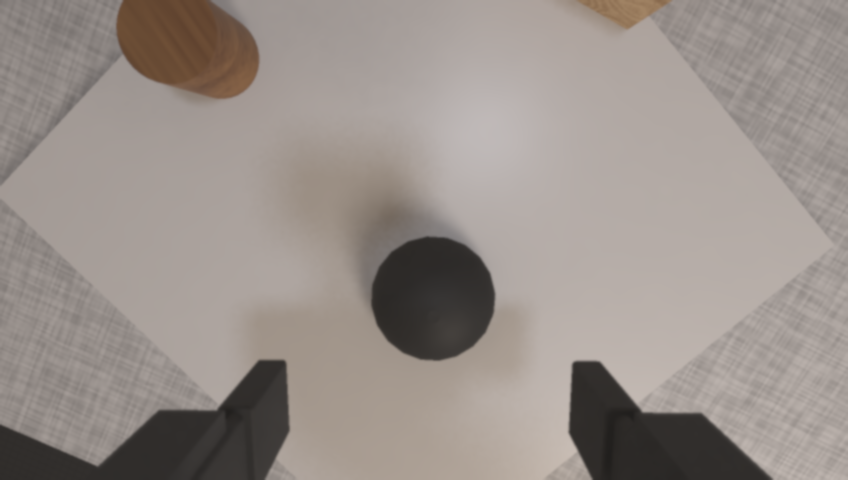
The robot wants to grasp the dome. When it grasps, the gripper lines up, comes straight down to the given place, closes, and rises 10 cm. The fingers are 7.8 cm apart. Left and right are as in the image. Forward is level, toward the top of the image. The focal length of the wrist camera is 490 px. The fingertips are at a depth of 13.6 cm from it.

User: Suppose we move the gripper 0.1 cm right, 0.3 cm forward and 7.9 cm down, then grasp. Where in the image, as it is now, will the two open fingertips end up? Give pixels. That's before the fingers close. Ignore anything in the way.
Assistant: (341, 304) and (520, 304)

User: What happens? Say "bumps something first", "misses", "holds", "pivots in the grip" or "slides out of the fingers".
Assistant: holds

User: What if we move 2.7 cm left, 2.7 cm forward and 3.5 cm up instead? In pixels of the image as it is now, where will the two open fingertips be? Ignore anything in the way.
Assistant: (100, 354) and (490, 356)

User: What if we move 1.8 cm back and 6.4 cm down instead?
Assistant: (334, 362) and (523, 363)
